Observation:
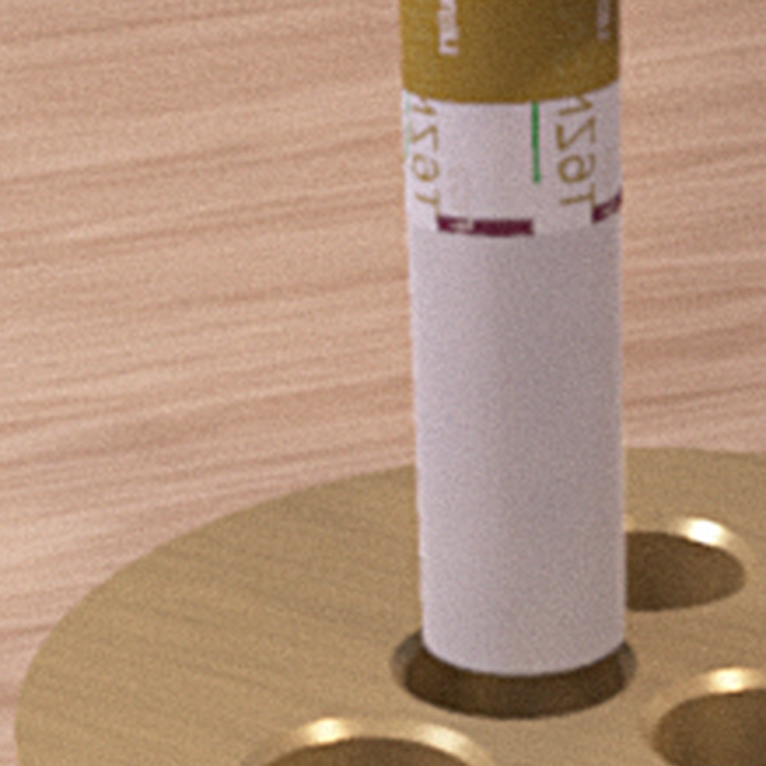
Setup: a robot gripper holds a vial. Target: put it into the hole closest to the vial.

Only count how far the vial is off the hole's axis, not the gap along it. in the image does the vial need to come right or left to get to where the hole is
left
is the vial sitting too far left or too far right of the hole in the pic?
too far right
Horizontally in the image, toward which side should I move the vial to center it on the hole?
The left.
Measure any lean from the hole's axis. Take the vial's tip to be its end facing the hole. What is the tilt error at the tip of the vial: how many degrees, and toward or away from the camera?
2° toward the camera
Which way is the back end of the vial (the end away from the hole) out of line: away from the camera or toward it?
Away from the camera
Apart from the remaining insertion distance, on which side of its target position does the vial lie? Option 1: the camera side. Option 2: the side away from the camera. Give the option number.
2
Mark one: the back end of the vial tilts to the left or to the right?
left
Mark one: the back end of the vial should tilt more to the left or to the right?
right
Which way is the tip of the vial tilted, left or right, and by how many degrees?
Right, 2 degrees
